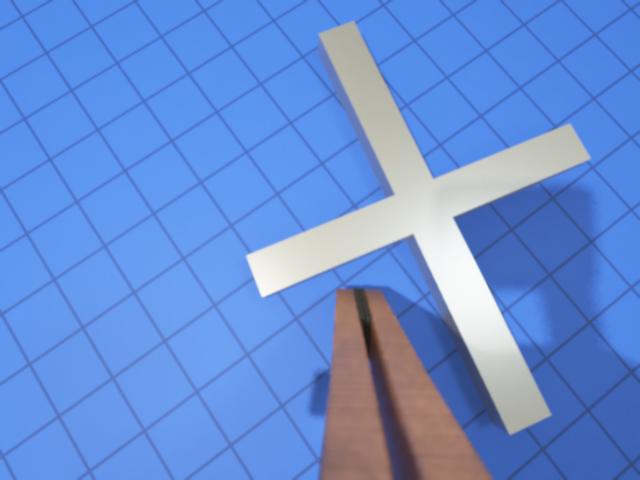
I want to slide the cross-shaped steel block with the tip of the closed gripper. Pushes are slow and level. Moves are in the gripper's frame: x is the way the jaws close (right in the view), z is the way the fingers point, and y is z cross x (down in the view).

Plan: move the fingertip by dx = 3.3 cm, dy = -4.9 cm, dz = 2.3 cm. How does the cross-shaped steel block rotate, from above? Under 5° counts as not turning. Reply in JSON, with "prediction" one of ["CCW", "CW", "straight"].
{"prediction": "straight"}

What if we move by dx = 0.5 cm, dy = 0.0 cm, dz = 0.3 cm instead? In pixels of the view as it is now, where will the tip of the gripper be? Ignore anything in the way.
(369, 303)
